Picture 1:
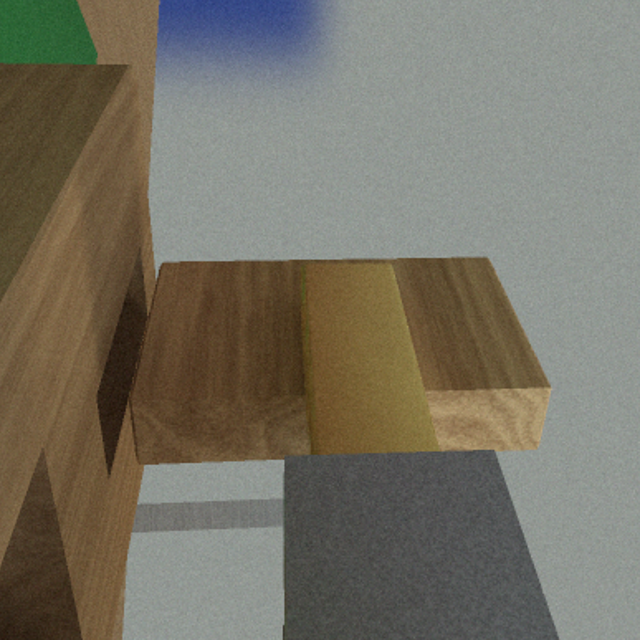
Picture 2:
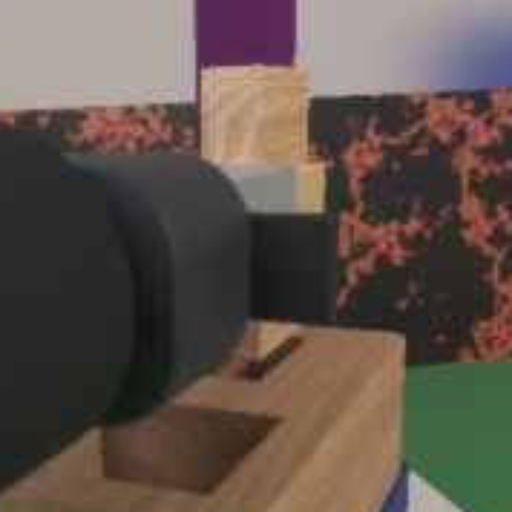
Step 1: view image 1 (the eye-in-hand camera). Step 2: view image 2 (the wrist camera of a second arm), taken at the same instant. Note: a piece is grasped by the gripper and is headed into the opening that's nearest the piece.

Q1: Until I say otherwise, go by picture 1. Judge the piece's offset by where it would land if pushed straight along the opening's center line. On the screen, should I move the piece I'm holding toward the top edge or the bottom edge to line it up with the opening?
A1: top
